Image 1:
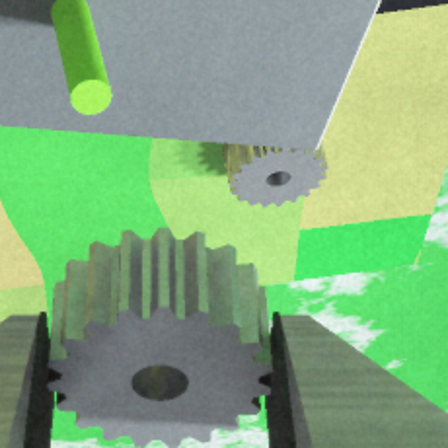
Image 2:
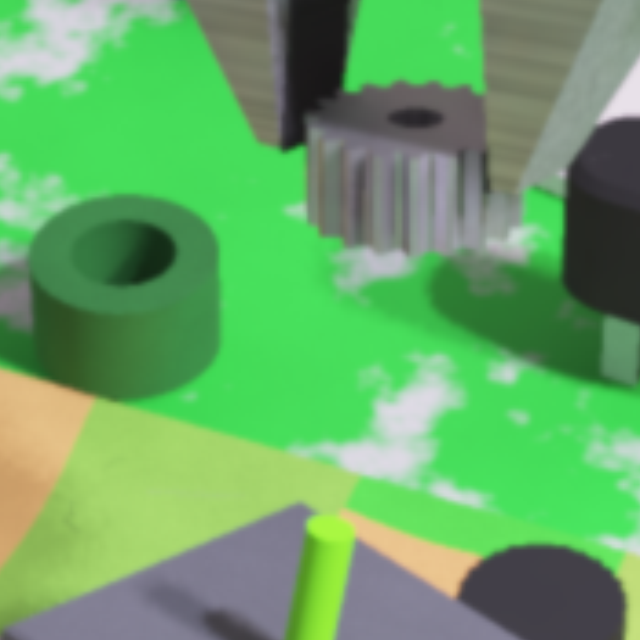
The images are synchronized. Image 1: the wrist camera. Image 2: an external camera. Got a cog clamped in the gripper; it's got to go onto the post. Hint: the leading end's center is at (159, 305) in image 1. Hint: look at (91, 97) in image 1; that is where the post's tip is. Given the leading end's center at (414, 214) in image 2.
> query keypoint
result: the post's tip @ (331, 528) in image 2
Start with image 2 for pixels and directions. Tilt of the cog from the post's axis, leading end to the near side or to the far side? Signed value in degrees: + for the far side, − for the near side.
-4

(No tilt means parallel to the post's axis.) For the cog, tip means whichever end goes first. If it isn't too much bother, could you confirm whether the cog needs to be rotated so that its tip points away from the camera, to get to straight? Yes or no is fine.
Yes

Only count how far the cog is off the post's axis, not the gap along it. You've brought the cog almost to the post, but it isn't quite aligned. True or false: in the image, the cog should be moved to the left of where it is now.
True

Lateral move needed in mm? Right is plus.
-2.4 mm

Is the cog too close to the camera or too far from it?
Too far

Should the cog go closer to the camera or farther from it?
Closer

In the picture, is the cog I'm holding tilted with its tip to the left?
No

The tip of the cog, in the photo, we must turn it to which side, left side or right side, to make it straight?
left
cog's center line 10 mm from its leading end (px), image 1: (159, 365)
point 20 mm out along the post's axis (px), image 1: (111, 180)
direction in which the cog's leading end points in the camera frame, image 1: [0.00, -0.78, 0.63]
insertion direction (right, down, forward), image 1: [-0.19, -0.76, 0.62]
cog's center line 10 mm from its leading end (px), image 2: (415, 139)
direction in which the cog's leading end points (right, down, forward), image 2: [0.00, 0.88, 0.48]
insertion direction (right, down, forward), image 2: [-0.17, 0.82, 0.54]
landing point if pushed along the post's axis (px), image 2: (350, 529)
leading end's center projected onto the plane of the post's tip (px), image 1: (103, 87)
